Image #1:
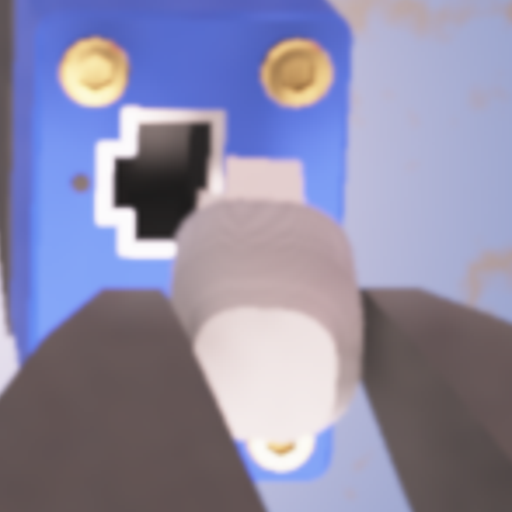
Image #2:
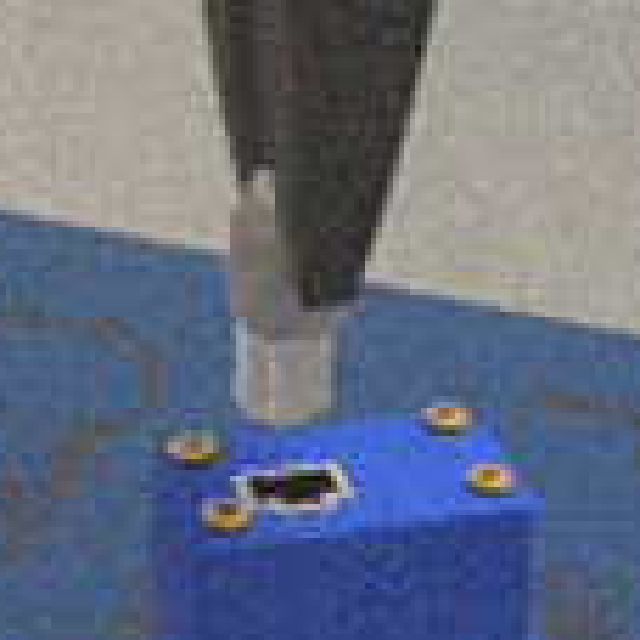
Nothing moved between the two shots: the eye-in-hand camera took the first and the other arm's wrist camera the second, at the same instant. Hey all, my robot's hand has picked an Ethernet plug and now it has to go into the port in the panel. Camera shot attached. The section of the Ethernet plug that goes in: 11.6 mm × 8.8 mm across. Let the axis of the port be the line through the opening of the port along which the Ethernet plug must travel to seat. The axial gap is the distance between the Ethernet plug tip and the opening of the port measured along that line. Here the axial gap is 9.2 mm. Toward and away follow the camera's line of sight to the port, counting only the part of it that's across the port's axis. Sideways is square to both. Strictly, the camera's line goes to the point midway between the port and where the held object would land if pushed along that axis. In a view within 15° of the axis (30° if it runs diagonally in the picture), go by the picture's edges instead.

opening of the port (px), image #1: (171, 183)
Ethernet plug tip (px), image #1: (260, 219)
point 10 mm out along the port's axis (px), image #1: (186, 219)
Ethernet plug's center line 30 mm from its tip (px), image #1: (263, 357)
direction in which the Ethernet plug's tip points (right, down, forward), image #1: [0.16, -0.20, 0.97]
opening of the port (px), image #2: (292, 485)
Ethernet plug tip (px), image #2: (281, 401)
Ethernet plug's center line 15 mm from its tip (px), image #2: (286, 308)
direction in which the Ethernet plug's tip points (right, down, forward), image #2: [-0.05, 0.79, 0.61]
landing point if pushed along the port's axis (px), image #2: (281, 462)
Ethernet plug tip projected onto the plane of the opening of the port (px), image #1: (243, 186)

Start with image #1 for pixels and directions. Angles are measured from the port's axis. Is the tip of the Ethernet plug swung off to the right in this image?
Yes.

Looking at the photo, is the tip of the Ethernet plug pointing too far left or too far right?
It's pointing too far right.

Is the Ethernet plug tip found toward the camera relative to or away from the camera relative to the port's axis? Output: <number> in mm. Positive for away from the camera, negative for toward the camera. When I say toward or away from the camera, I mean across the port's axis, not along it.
3.1

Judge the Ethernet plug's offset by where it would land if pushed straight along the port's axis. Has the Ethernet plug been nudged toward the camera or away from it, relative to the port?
Away from it

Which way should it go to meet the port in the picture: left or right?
Left

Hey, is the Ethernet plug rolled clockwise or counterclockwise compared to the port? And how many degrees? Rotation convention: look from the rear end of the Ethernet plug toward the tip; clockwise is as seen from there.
0°
